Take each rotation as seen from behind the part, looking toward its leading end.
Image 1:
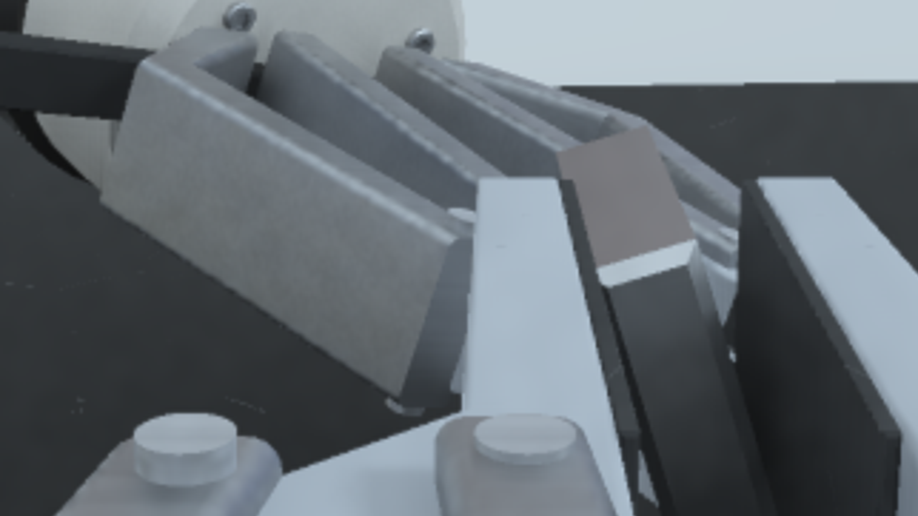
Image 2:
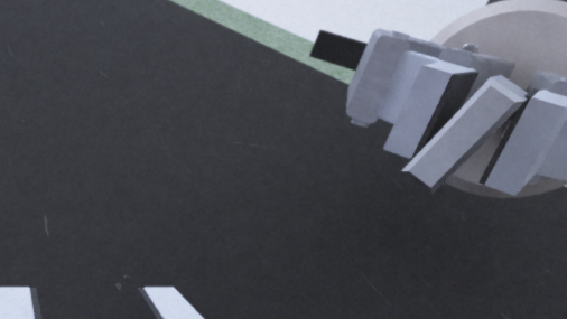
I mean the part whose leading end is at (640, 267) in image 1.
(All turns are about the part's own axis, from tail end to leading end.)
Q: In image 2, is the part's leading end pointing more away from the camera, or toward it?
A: Toward
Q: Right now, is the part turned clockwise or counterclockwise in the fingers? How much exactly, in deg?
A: 17 degrees counterclockwise
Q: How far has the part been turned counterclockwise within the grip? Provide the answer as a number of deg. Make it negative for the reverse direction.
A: 17
